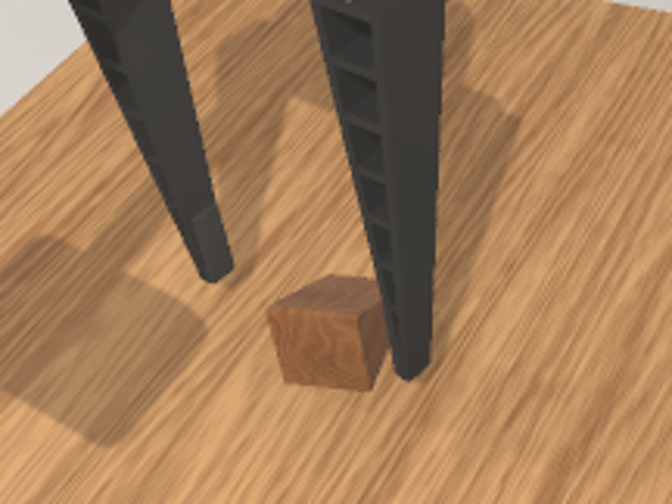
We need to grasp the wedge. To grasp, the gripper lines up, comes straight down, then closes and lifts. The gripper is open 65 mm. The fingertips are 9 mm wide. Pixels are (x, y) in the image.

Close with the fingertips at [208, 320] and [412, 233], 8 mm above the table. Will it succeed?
No.
